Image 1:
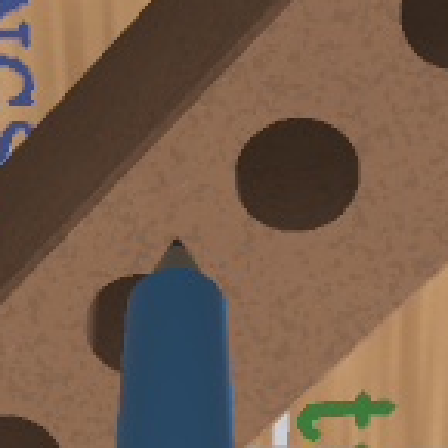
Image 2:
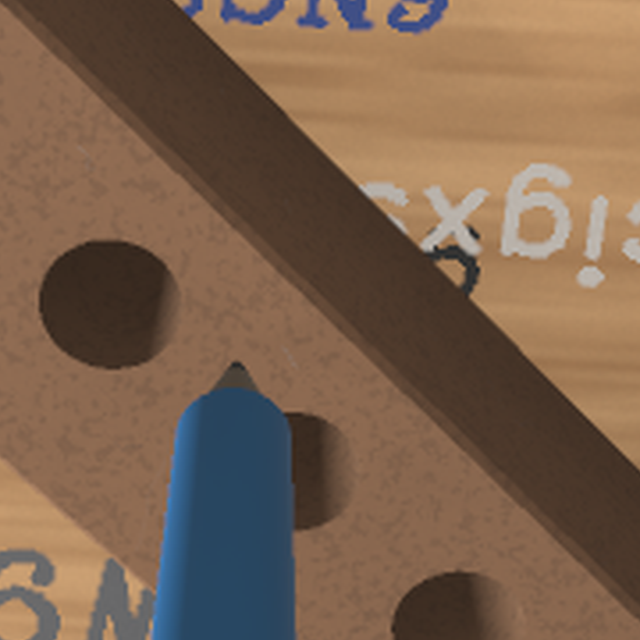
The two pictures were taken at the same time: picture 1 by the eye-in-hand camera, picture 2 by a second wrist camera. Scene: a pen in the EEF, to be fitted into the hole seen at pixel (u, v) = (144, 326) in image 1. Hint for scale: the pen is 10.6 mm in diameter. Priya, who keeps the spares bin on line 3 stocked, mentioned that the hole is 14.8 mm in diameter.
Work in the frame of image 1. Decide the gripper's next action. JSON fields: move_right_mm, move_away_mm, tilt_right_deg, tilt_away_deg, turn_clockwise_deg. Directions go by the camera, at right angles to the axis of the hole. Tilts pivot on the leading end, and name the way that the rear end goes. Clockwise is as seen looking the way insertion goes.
{"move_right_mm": -3.9, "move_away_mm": 13.4, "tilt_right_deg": 1, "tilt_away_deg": 0, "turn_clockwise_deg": 0}
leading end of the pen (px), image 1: [177, 242]
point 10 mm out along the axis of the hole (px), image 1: [143, 374]
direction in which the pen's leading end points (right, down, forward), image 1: [0.02, -0.37, 0.93]
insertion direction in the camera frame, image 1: [0.00, -0.38, 0.93]
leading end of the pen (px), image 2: [237, 365]
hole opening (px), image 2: [110, 305]
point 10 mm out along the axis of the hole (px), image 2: [99, 351]
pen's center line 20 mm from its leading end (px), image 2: [232, 468]
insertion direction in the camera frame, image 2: [0.03, -0.35, 0.94]
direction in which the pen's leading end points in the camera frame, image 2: [0.02, -0.33, 0.94]
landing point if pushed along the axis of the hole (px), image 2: [237, 350]
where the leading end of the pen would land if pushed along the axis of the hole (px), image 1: [176, 228]
